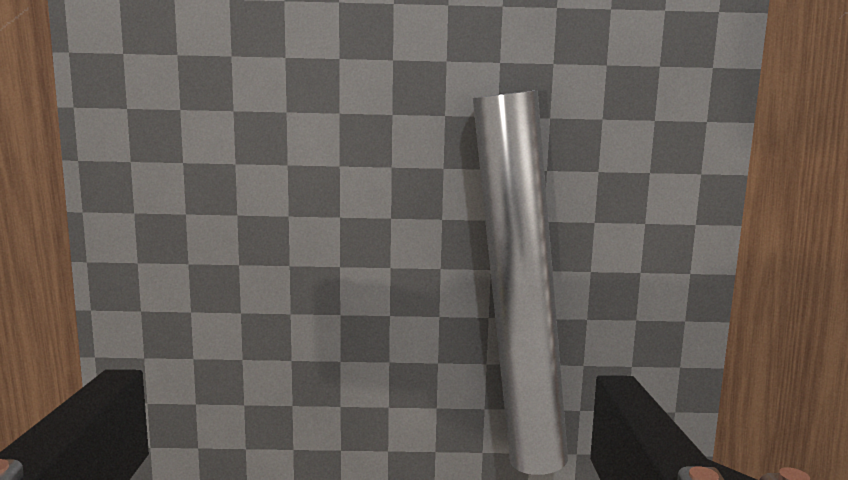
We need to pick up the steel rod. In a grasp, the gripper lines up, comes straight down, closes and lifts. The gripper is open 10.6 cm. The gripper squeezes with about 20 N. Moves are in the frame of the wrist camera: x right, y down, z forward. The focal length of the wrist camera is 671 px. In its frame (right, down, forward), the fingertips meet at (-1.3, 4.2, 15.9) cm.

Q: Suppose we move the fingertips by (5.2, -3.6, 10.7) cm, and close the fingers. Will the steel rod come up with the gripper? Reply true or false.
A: true
